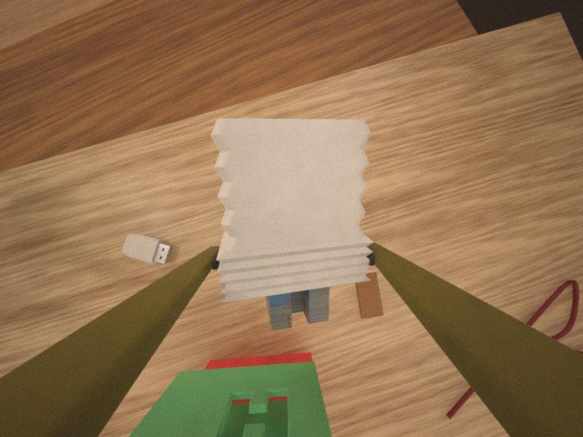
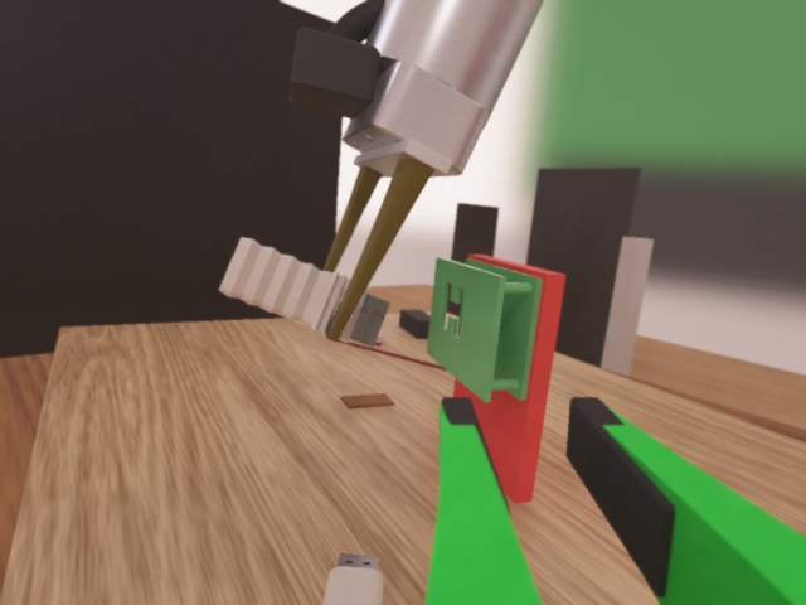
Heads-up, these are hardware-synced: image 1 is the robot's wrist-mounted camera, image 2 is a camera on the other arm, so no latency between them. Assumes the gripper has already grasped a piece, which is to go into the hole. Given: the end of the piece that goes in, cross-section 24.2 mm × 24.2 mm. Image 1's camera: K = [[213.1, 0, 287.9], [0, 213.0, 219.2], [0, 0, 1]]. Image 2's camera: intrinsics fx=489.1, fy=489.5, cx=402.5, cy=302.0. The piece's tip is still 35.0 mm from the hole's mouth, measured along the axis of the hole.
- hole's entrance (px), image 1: (256, 413)
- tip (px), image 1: (293, 307)
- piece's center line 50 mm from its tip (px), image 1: (291, 201)
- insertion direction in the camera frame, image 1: [0.06, 0.99, -0.09]
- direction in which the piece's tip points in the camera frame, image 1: [0.03, 0.97, 0.26]
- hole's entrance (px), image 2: (451, 309)
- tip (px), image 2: (375, 323)
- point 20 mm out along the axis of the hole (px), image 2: (414, 308)
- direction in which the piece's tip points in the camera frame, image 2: [0.87, 0.37, 0.34]
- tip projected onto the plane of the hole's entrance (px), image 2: (436, 324)
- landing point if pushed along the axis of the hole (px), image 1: (299, 388)

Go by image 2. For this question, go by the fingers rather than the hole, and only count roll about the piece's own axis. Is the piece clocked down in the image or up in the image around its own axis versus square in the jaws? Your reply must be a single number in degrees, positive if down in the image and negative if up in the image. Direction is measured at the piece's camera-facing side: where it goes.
-12.1

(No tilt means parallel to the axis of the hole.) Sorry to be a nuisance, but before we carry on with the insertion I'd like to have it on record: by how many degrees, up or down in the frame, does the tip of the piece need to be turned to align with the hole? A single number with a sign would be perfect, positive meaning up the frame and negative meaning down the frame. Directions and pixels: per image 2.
+19.9°

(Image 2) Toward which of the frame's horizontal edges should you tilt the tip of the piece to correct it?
Toward the top edge

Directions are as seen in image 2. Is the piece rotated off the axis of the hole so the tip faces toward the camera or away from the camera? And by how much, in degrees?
away, 3.1 degrees

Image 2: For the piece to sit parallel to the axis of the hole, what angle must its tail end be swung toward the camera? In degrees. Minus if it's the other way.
-3.1

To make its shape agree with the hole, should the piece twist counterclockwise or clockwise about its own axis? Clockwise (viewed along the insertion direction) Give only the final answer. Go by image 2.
clockwise

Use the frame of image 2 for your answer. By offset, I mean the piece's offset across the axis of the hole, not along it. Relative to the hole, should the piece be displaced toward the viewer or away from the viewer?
Toward the viewer

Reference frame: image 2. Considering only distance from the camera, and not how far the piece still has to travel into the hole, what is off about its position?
It is too far from the camera

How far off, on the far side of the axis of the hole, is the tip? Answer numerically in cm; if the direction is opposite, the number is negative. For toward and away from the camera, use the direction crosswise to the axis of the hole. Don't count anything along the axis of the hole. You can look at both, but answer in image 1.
+1.1
